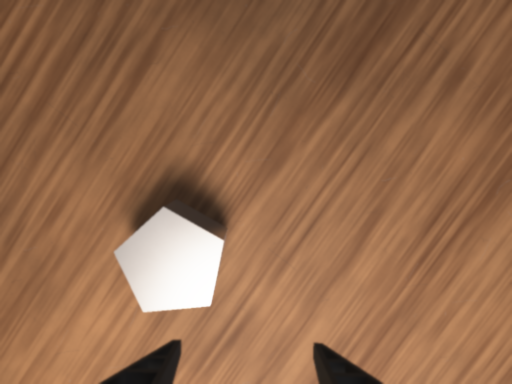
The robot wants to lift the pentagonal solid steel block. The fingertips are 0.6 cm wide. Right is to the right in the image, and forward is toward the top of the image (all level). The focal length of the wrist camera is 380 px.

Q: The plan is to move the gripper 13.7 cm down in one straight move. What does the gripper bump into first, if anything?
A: The pentagonal solid steel block

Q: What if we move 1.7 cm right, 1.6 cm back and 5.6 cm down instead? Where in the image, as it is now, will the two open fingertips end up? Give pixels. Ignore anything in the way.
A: (235, 319) and (328, 321)

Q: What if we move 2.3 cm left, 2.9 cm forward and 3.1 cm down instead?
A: (140, 245) and (249, 247)

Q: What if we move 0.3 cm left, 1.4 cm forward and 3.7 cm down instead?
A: (190, 275) and (294, 278)

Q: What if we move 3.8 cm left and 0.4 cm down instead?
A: (78, 341) and (206, 344)

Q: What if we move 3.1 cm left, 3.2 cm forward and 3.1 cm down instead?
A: (122, 238) and (231, 241)

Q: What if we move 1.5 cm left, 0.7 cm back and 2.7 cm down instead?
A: (158, 331) and (268, 333)

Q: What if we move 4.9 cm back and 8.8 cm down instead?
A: (210, 350) and (288, 352)
